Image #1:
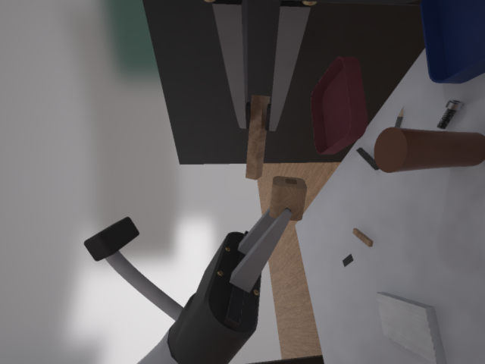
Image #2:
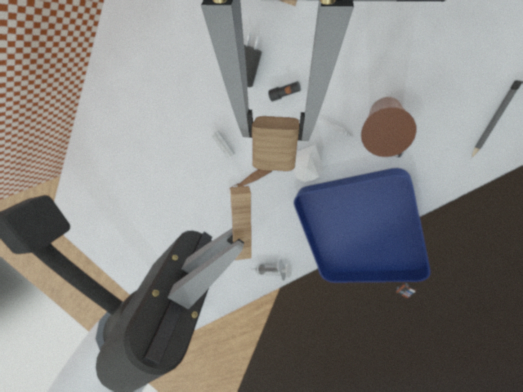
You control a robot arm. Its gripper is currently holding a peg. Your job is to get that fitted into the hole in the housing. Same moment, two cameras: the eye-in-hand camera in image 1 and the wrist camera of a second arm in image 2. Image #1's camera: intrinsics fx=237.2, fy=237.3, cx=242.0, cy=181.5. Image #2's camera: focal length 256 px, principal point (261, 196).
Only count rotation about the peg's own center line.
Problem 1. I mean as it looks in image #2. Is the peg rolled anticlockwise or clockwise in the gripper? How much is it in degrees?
19 degrees anticlockwise
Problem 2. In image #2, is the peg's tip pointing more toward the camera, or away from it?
Toward
